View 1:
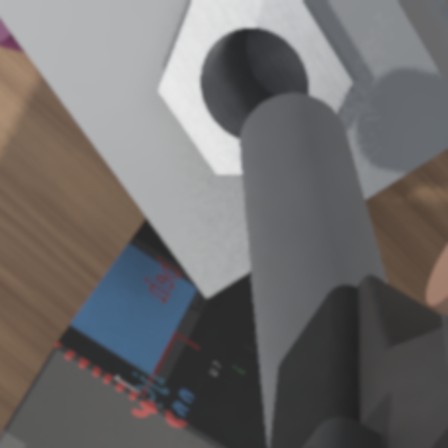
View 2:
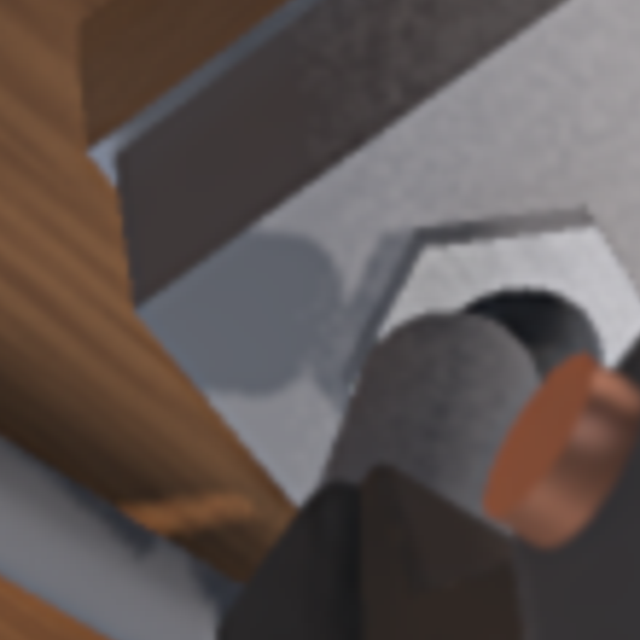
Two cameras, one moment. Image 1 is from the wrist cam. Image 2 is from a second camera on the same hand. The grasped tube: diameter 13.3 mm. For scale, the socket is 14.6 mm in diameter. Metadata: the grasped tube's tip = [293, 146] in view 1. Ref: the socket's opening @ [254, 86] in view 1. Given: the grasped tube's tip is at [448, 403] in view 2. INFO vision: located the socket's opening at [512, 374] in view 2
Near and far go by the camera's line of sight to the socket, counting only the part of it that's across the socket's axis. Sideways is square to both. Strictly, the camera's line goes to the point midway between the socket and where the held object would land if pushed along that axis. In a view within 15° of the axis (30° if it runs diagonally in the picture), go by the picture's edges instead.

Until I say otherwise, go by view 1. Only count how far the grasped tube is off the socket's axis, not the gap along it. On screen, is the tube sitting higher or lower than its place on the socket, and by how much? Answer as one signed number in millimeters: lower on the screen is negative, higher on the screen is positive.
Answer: -4.5 mm
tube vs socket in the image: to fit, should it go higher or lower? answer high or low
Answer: high
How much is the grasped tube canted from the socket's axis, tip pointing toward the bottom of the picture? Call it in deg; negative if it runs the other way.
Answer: -11
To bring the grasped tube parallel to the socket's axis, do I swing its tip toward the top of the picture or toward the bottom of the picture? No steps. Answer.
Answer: Down
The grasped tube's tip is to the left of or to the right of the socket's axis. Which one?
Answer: Right
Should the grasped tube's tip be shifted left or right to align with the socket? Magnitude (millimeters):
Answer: 7.4 mm left
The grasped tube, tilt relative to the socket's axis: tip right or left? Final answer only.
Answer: Left
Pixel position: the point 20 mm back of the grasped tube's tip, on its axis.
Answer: [308, 225]
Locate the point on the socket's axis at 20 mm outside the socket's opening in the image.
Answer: [216, 121]
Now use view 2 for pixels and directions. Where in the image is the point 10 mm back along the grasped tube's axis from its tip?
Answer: [437, 449]
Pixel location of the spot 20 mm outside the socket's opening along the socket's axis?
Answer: [570, 510]
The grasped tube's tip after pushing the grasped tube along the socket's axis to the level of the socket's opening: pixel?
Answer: [420, 327]
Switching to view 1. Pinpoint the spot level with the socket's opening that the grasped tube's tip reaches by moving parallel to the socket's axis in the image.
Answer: [310, 124]
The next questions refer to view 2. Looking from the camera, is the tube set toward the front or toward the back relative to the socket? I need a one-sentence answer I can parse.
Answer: It is set toward the front.
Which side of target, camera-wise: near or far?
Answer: Near.
